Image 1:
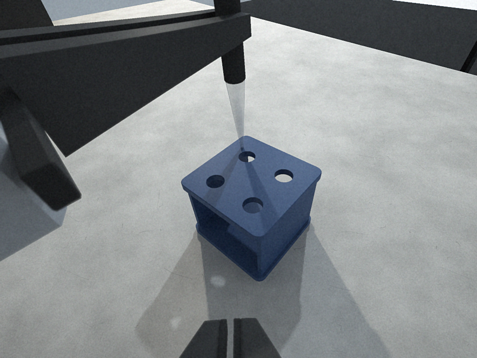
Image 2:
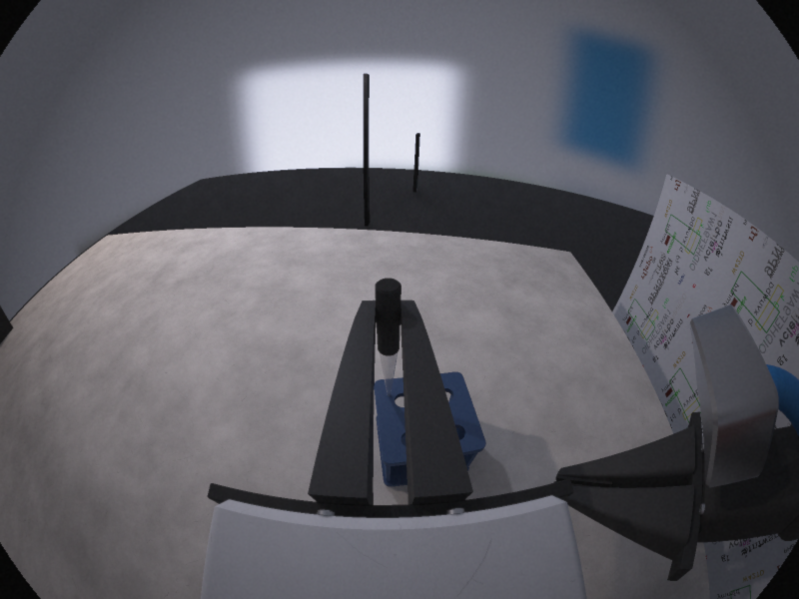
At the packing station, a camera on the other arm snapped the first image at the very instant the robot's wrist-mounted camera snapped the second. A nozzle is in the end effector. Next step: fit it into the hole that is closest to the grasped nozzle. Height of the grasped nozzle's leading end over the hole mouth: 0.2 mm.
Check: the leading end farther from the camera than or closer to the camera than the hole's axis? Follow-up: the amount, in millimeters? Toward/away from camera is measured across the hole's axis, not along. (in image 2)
Farther, 4 mm
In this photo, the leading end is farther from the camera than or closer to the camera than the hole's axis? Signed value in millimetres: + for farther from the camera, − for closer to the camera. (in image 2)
4
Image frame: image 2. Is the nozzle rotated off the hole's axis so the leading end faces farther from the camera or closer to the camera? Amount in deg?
Farther, 1.5°
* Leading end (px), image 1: x=242, y=147
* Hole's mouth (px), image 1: x=246, y=156
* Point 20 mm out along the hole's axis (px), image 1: x=245, y=132
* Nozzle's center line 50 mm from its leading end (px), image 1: x=235, y=80
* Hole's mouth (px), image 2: x=403, y=400
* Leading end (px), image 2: x=388, y=394
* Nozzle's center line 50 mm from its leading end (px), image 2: x=388, y=348
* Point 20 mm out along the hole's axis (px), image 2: x=404, y=383
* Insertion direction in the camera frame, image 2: [-0.03, 0.79, 0.61]
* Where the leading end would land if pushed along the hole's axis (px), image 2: x=388, y=395
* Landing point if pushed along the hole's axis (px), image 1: x=242, y=147
